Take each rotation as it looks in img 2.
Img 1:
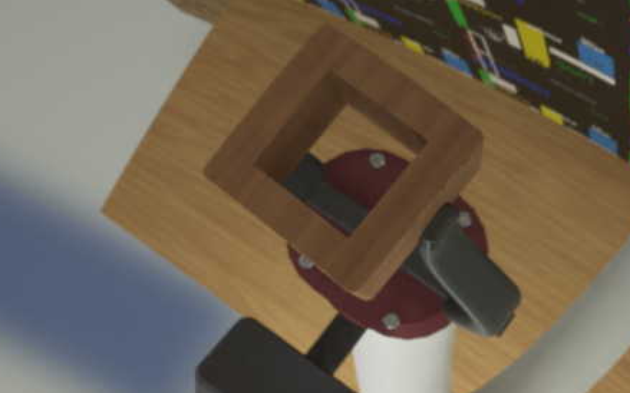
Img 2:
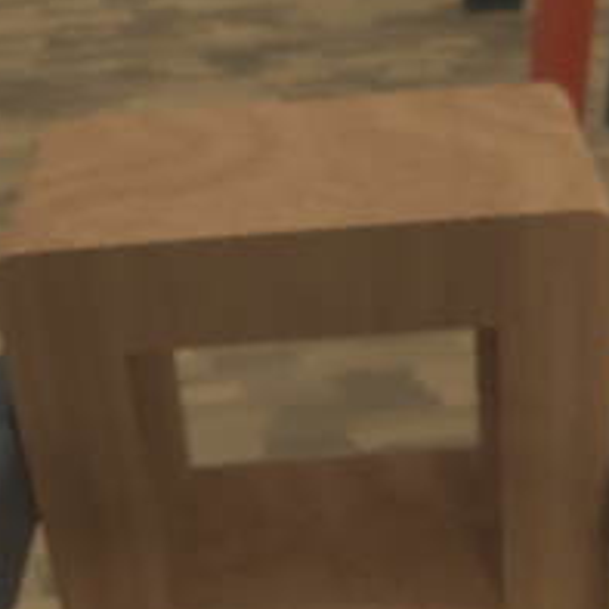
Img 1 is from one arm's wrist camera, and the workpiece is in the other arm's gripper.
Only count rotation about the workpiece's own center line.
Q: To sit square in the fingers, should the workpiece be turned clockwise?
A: Yes
